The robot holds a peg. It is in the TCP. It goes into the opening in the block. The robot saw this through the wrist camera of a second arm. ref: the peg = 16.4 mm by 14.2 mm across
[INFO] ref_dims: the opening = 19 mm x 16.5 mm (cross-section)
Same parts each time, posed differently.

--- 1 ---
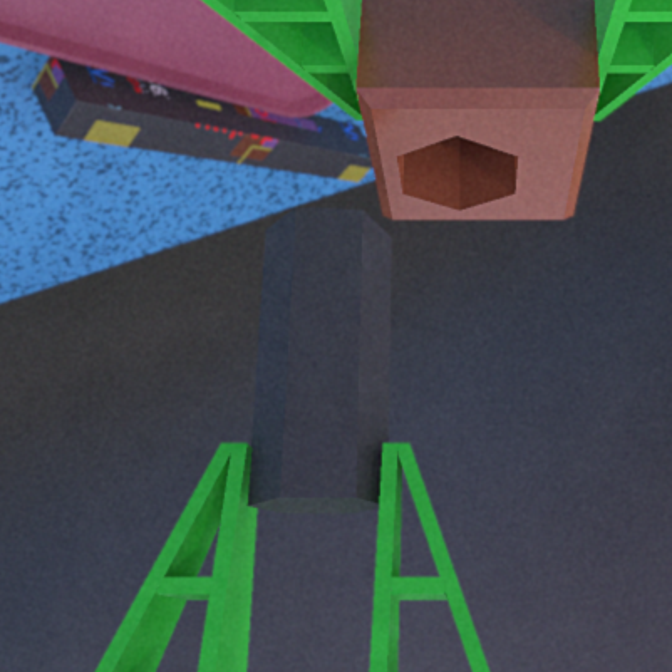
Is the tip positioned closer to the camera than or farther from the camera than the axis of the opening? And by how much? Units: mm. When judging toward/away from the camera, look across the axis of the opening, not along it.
Closer, 1.0 mm
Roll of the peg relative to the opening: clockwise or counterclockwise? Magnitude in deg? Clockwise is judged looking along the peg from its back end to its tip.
Counterclockwise, 20°
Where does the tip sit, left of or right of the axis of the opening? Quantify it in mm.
Left, 17.2 mm
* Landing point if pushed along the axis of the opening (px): x=334, y=164

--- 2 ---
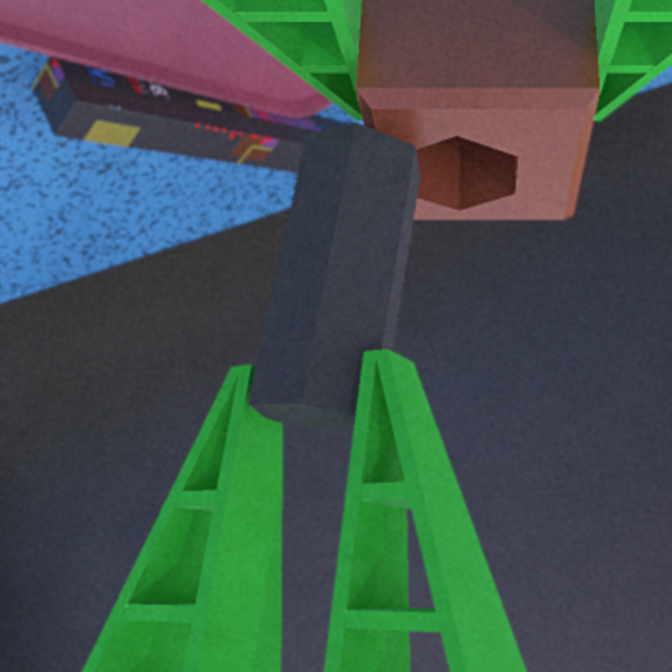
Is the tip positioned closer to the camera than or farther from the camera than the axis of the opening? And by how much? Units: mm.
Closer, 5.5 mm
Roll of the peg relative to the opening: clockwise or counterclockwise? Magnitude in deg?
0°
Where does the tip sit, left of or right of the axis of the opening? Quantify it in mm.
Left, 12.8 mm
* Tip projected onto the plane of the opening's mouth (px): x=365, y=148

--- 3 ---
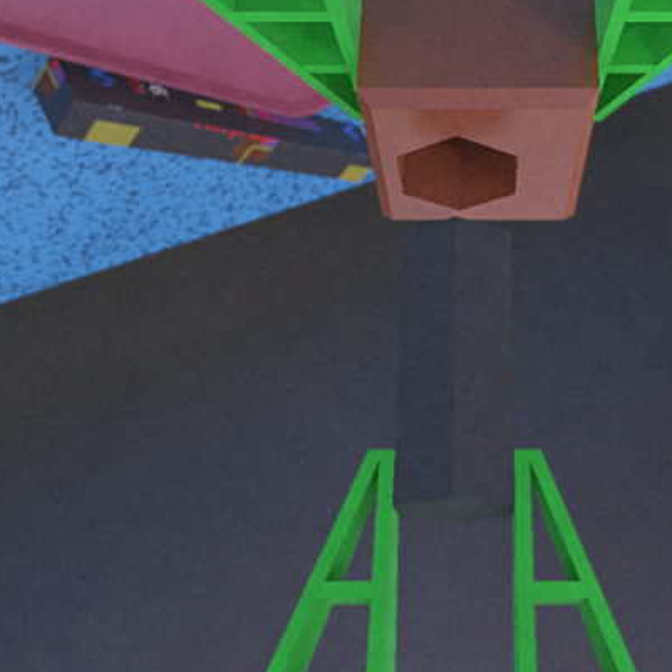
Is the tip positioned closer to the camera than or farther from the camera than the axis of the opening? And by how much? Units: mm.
0.0 mm
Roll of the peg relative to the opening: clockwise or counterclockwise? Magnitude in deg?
0°
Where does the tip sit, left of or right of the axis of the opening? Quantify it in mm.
0.0 mm
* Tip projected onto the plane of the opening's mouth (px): x=458, y=176

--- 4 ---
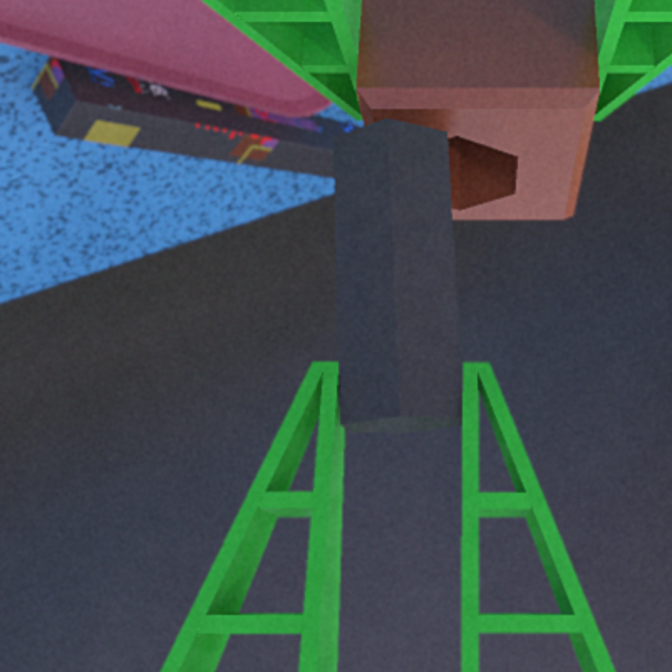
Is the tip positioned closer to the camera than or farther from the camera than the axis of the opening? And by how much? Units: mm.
Closer, 8.9 mm
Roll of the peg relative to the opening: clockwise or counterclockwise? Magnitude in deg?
Clockwise, 1°
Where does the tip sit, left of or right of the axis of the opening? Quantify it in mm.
Left, 8.9 mm
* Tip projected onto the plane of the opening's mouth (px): x=393, y=135

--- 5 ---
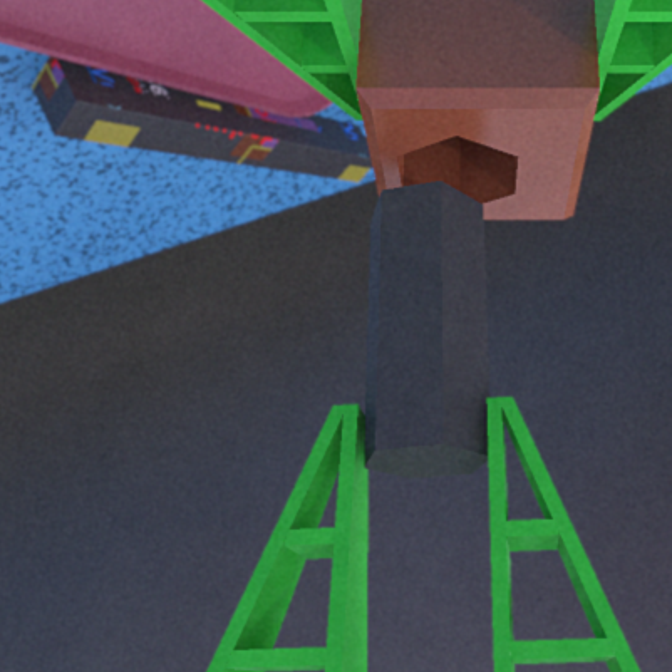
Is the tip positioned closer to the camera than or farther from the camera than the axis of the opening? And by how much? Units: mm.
Farther, 1.6 mm
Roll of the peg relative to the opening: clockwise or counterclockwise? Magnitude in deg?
Clockwise, 17°
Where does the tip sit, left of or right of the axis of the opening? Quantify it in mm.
Left, 4.4 mm
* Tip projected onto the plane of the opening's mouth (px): x=427, y=181

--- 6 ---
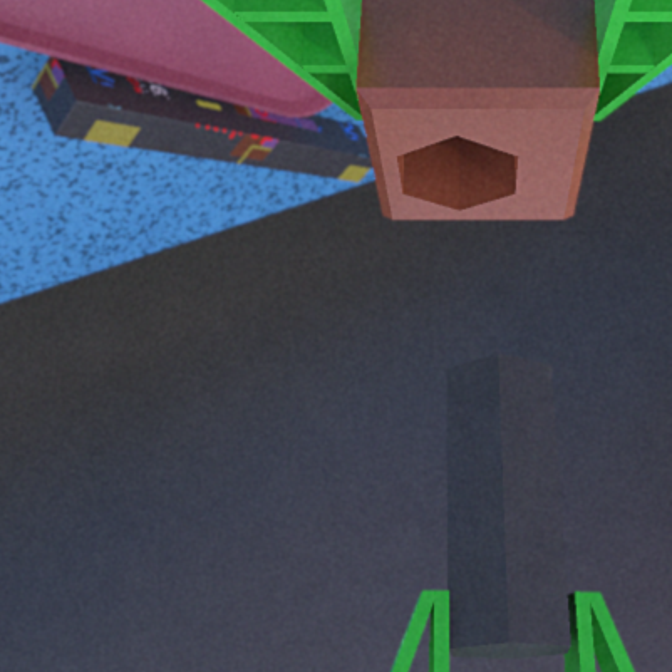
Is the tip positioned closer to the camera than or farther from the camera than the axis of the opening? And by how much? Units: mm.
Farther, 9.4 mm
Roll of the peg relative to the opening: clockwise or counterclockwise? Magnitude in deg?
Counterclockwise, 2°
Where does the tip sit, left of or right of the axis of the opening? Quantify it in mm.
Right, 5.8 mm
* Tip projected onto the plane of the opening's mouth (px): x=497, y=210
